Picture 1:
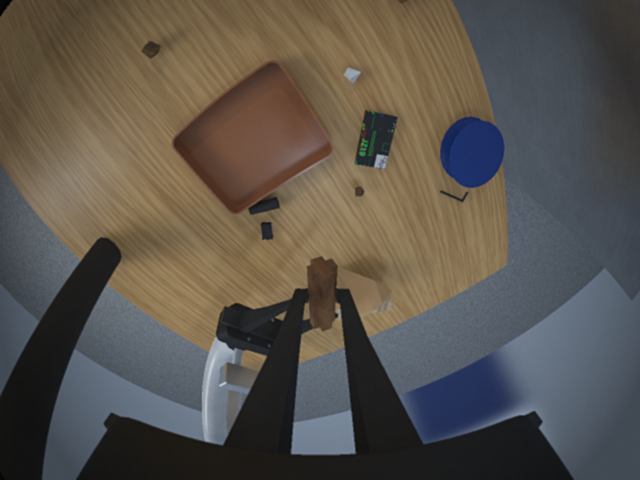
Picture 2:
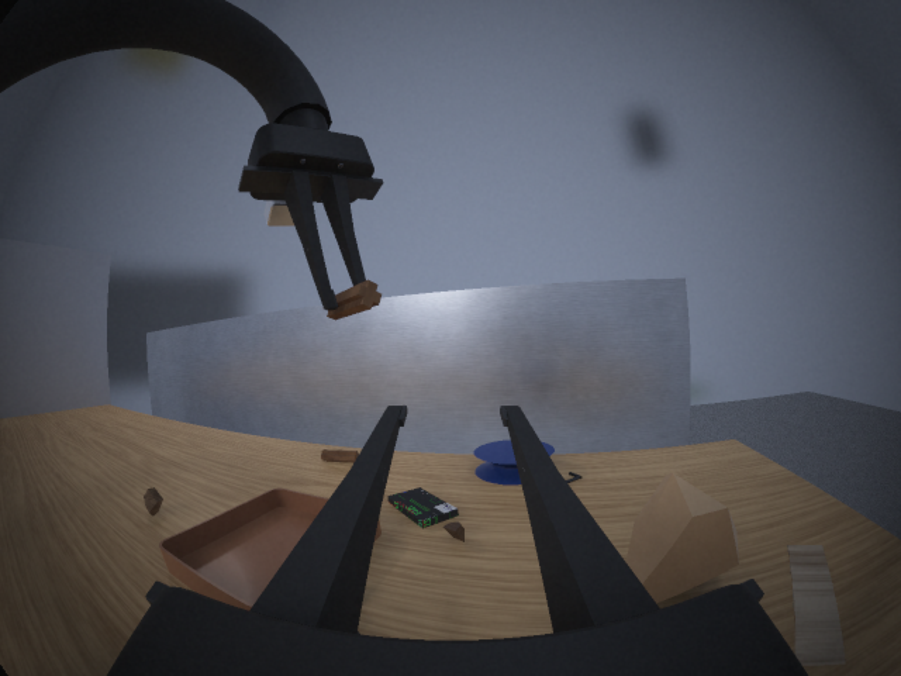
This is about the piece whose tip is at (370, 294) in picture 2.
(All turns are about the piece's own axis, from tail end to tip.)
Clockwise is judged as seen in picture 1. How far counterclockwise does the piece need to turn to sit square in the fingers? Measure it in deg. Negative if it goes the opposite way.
-26

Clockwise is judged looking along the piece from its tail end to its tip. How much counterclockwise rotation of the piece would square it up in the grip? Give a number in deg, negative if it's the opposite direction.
-26

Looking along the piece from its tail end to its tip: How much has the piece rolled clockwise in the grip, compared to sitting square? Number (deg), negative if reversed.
-26

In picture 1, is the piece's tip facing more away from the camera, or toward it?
away

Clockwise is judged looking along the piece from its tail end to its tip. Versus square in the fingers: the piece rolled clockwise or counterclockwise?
counterclockwise
